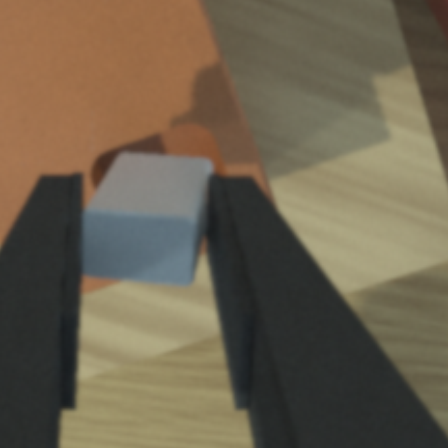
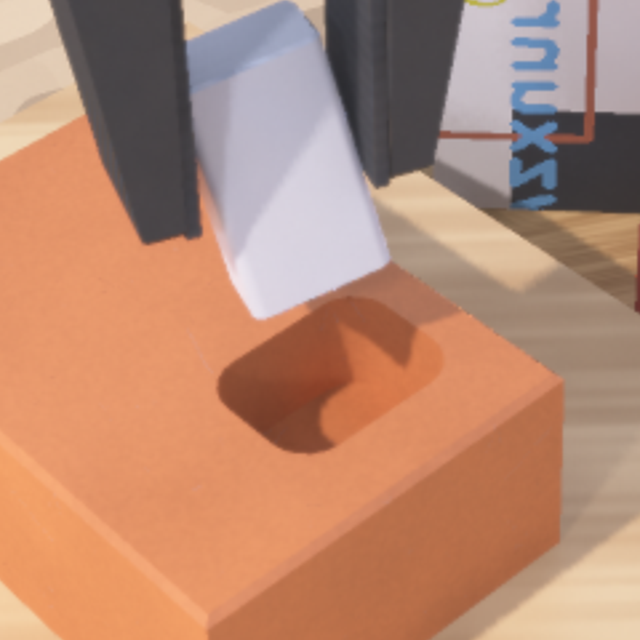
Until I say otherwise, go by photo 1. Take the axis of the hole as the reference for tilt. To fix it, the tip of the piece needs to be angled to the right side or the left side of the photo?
It needs to be angled to the left side.

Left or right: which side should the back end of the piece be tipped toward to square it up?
Right

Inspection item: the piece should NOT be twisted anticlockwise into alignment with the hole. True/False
False

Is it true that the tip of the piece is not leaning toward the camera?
Yes

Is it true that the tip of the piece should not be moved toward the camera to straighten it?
No

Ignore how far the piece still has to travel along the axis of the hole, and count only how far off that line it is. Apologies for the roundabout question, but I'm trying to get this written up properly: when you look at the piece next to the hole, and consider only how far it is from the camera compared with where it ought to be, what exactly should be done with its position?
Move it farther from the camera
